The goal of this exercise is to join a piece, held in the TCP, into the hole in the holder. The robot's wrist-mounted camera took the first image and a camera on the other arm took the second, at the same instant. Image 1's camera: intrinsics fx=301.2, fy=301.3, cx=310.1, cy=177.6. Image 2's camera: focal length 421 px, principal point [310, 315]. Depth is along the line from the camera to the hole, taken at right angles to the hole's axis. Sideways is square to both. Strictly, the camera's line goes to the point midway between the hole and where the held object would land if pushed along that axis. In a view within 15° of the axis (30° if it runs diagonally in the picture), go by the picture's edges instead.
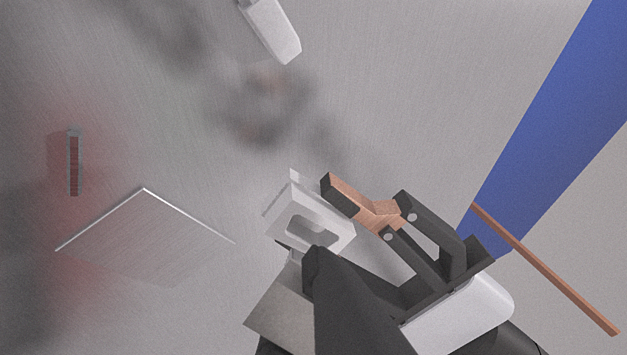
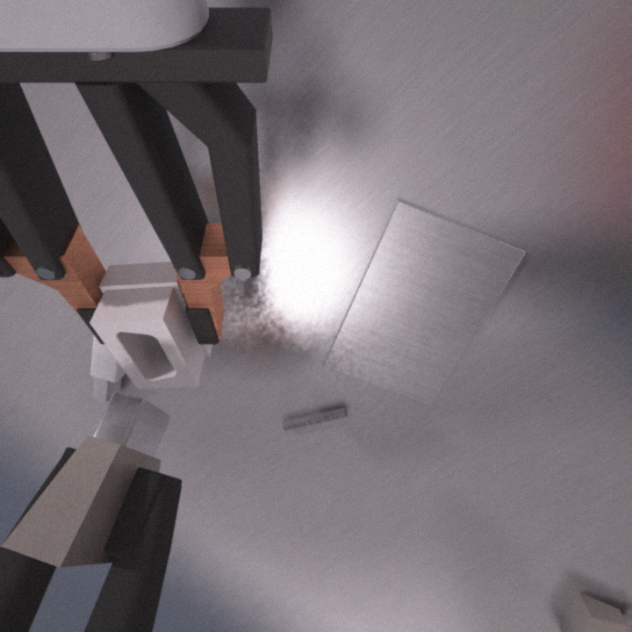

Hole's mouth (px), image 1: [311, 234]
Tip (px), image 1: [309, 269]
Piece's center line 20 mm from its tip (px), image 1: [311, 297]
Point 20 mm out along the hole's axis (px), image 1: [315, 268]
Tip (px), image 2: [146, 405]
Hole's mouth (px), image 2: [148, 357]
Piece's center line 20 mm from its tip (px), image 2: [115, 475]
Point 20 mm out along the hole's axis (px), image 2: [130, 413]
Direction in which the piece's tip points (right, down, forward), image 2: [0.25, -0.87, 0.43]
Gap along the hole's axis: 18 mm
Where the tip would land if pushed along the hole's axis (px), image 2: [160, 357]
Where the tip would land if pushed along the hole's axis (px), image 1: [305, 239]

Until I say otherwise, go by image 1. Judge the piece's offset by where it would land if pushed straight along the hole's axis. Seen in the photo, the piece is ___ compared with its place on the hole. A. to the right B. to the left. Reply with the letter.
B

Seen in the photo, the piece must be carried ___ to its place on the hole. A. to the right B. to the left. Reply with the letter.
A

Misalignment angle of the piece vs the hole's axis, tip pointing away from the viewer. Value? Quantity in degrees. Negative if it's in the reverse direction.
21

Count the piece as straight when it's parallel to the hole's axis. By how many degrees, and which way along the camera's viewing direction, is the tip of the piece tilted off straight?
21° away from the camera

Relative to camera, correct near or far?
Near

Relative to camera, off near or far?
Far
